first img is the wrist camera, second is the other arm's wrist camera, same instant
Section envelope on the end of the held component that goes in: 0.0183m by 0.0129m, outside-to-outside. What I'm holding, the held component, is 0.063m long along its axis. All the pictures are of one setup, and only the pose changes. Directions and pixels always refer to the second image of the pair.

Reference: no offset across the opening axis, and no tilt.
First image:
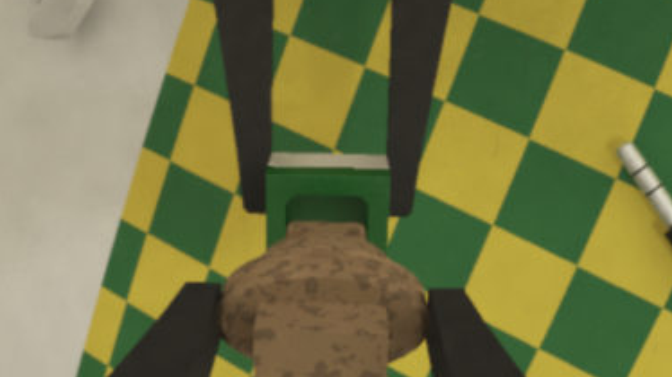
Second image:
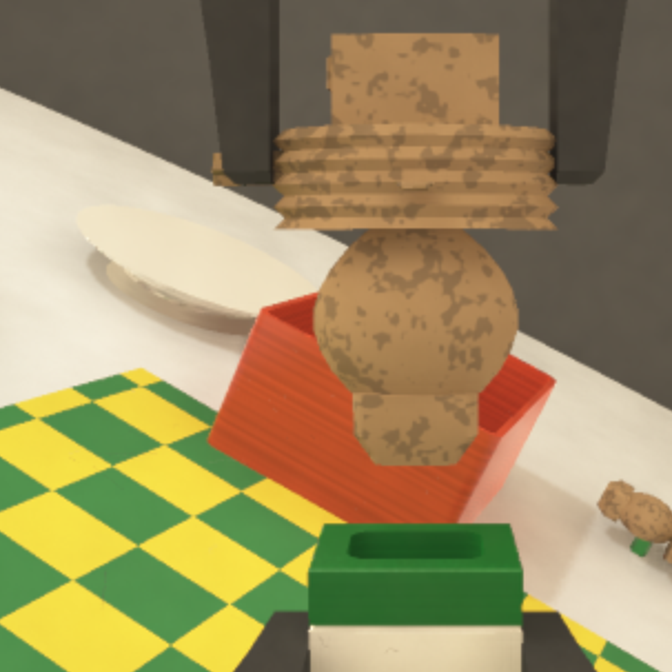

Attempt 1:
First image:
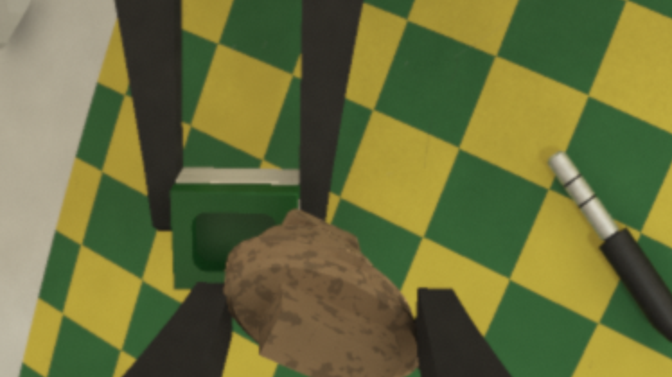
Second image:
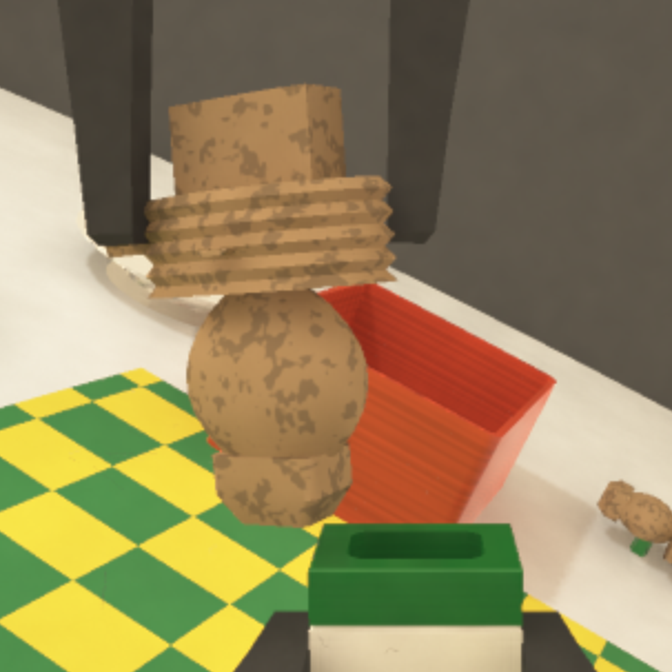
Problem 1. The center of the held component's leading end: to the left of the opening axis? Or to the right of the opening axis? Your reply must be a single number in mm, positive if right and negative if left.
-19.7
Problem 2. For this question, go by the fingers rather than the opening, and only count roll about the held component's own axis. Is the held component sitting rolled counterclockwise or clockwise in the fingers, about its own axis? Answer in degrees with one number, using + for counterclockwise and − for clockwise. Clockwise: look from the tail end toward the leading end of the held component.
-26
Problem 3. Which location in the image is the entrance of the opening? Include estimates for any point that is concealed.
[416, 544]

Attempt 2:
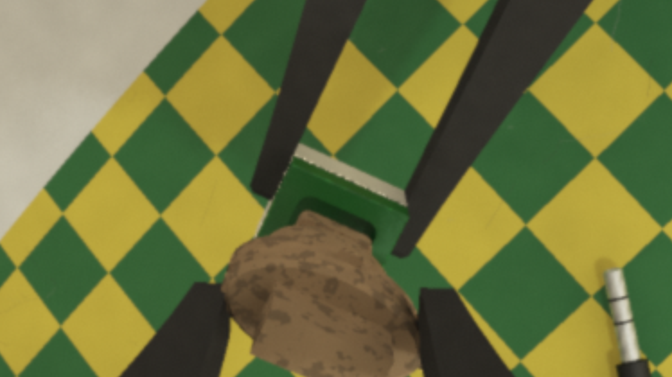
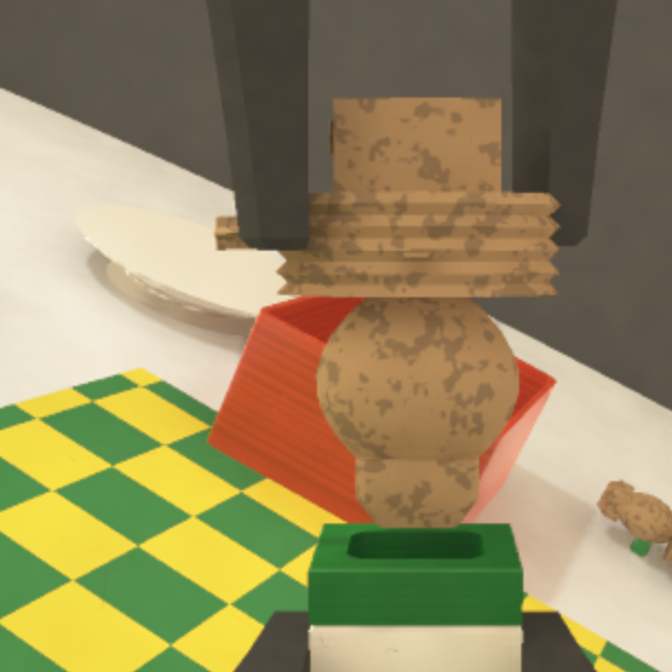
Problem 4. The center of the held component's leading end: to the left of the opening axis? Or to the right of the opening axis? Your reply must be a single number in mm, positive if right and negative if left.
0.3
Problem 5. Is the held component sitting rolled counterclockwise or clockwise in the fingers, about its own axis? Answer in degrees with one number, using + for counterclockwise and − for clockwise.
-24
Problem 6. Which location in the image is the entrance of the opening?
[416, 544]
